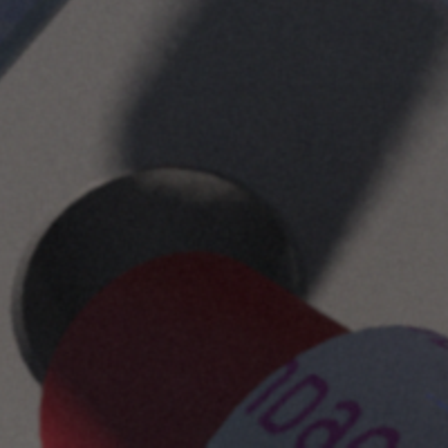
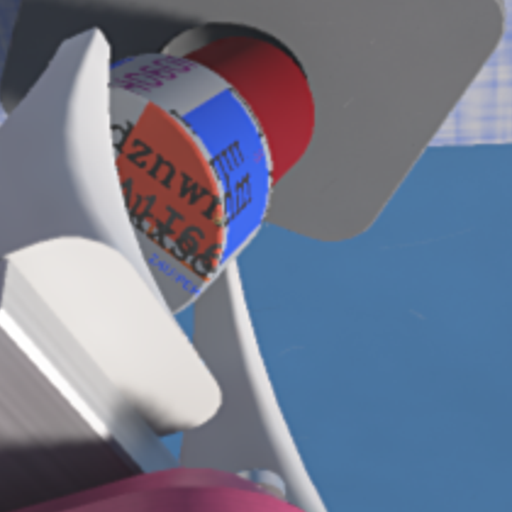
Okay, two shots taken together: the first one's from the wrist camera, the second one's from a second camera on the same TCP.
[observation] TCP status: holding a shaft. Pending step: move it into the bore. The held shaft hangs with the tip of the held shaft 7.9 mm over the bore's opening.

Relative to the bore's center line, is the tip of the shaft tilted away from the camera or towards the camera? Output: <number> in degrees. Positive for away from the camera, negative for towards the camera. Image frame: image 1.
+7.1
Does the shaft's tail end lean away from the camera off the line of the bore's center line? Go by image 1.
No
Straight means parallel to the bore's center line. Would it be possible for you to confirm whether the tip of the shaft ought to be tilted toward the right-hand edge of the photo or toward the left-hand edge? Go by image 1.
It ought to be tilted toward the right-hand edge.
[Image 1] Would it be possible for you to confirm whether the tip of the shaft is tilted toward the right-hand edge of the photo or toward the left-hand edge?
It is tilted toward the left-hand edge.
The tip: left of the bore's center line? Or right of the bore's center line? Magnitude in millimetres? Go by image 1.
0 mm
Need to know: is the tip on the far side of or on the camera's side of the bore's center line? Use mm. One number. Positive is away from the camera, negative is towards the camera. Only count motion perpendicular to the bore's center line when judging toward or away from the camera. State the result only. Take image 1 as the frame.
+5
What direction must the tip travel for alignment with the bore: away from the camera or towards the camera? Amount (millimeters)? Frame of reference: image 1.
5 mm towards
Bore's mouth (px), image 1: [162, 301]
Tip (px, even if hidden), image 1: [164, 379]
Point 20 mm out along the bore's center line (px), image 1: [162, 398]
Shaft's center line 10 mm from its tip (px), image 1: [204, 414]
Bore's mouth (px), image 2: [227, 91]
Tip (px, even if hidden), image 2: [245, 108]
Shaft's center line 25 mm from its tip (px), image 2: [196, 143]
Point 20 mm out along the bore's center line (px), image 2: [213, 152]
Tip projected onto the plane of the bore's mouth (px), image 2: [250, 85]
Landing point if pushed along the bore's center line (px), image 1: [164, 342]
